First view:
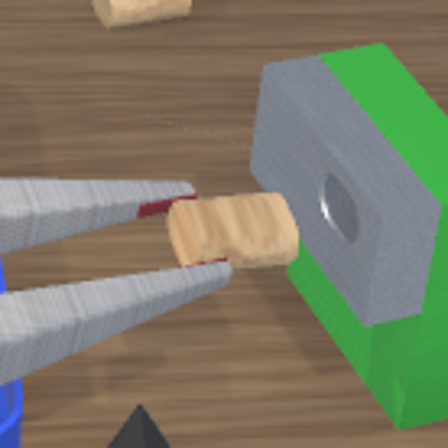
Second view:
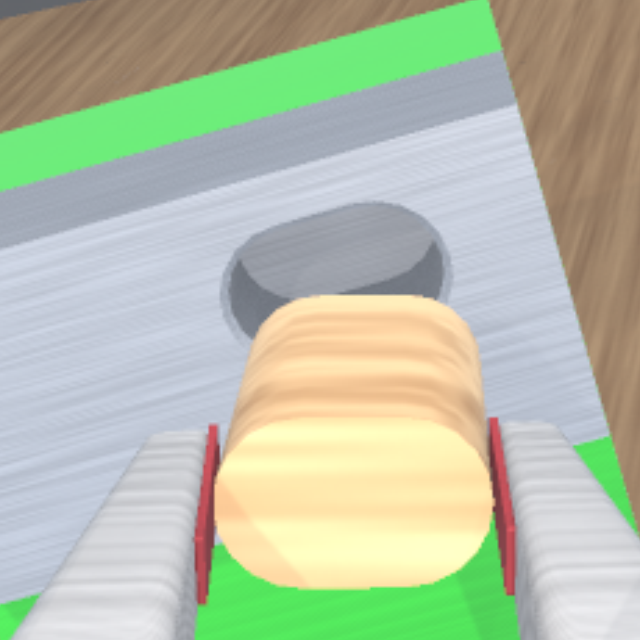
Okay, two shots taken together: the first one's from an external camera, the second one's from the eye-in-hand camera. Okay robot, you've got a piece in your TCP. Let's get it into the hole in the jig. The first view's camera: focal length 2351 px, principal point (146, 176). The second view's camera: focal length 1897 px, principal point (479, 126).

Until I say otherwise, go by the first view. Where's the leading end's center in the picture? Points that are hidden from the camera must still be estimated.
(282, 227)
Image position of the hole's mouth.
(339, 208)
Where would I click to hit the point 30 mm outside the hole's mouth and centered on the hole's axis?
(244, 228)
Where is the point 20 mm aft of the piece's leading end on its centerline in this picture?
(219, 233)
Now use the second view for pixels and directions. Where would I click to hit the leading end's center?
(364, 367)
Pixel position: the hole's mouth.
(336, 286)
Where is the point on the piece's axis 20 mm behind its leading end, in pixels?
(357, 448)
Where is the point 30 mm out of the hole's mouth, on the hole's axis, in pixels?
(336, 425)
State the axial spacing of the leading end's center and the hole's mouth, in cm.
1.95 cm
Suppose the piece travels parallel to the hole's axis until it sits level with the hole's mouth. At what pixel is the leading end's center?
(362, 282)
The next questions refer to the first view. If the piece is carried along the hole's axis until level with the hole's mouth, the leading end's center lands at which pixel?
(343, 215)
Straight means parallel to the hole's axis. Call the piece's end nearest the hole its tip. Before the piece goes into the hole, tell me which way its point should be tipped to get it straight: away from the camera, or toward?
Toward
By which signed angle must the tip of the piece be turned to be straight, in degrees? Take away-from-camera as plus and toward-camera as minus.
-5°
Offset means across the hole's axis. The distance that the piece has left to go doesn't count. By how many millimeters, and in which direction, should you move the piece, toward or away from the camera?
1.8 mm away from the camera
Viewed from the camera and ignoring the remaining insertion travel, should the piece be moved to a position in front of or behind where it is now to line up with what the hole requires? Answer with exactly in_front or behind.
behind
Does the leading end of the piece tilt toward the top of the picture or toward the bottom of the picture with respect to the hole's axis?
down
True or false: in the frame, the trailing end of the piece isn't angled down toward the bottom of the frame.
True
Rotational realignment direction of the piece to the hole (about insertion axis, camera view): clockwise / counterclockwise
counterclockwise
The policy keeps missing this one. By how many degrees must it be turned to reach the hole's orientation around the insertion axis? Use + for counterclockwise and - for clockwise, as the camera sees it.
16°
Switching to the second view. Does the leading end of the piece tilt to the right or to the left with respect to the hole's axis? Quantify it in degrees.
right, 2°
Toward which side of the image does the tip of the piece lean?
Right
